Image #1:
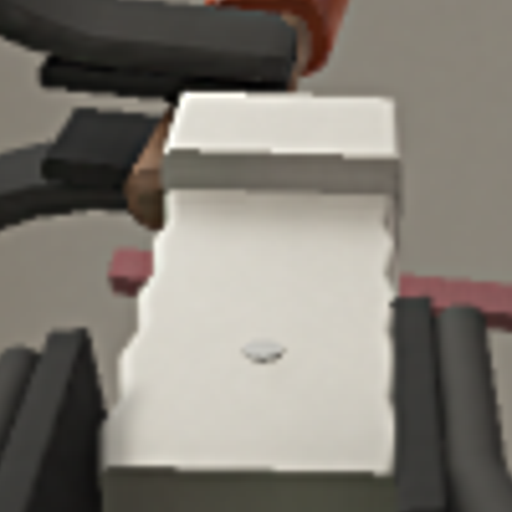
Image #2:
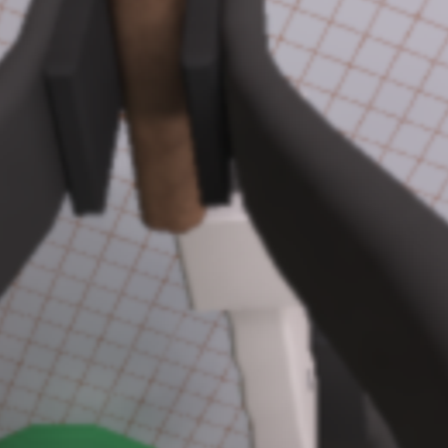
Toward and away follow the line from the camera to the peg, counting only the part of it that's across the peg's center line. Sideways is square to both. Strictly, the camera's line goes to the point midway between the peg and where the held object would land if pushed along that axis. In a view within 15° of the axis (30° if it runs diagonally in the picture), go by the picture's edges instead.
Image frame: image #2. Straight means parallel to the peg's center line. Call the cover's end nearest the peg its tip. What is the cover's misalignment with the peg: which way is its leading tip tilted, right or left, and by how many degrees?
Left, 3 degrees
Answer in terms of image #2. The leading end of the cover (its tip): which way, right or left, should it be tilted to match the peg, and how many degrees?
Right, 3°
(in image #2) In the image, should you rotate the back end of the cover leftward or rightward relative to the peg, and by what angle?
Leftward, 3°
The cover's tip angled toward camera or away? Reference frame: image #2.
toward
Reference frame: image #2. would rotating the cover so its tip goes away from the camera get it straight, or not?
yes
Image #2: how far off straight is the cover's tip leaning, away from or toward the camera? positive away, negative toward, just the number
-5°
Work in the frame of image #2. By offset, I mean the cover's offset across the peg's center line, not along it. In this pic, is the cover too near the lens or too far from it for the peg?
Too far
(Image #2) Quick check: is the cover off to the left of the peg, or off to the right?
It's off to the right.
